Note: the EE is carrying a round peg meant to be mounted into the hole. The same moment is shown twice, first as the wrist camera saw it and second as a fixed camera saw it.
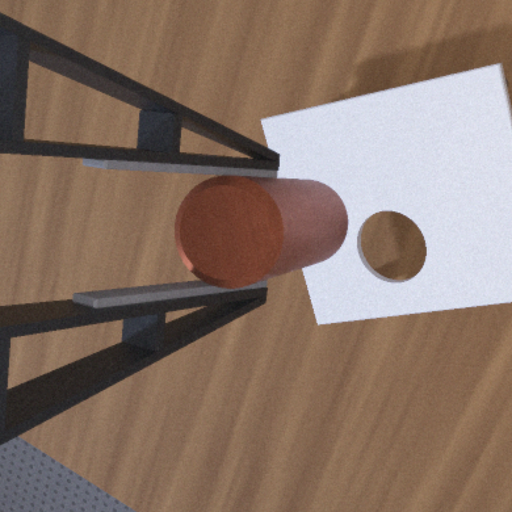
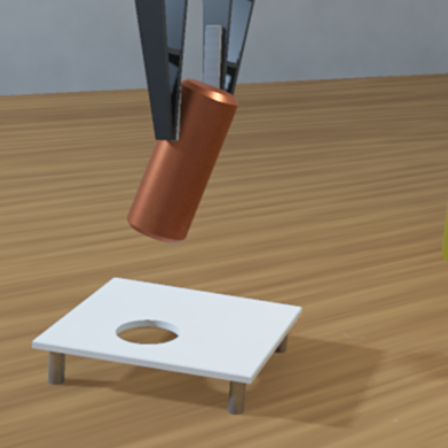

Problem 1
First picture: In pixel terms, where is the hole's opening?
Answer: [391, 247]
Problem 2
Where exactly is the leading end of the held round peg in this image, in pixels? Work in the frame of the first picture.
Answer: [308, 221]
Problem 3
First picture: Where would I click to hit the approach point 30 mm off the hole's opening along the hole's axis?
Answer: [342, 282]
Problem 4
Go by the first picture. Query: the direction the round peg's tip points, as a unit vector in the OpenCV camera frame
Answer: [0.12, -0.05, 0.99]
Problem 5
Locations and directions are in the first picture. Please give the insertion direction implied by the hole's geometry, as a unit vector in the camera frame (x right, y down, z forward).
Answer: [0.33, -0.27, 0.91]
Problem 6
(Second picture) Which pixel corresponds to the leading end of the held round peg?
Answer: [154, 232]
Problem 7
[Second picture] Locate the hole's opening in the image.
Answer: [148, 331]
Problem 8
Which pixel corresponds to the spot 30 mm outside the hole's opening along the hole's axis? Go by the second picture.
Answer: [152, 244]
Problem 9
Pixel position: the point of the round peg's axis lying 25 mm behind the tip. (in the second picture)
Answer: [181, 163]
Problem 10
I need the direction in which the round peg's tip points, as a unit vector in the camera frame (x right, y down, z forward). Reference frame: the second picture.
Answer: [-0.39, 0.92, 0.10]
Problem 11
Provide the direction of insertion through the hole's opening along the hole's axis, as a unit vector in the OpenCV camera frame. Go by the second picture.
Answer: [-0.13, 0.96, 0.27]
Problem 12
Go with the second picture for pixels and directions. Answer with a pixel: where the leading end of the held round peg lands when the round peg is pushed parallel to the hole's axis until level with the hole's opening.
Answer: [150, 312]
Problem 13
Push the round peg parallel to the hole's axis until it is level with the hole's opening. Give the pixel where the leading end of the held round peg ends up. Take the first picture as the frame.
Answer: [359, 195]
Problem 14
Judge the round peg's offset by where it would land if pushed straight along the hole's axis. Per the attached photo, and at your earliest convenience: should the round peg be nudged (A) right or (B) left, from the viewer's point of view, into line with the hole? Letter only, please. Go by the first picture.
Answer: A
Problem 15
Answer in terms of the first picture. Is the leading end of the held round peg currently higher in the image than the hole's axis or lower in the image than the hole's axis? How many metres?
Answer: 0.014 m higher
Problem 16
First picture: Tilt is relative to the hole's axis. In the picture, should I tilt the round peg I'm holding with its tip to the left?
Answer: No
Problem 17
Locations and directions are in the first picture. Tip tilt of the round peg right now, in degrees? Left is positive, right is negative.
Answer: +12°
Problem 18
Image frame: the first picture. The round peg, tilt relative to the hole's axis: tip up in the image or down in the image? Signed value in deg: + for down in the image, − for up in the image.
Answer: +13
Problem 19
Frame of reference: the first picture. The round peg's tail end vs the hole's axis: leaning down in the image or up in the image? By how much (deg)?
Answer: 13 degrees up
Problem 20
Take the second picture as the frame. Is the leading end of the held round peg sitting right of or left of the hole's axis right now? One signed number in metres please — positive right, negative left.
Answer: 0.000
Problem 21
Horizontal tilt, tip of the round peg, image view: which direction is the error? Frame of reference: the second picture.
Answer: Left
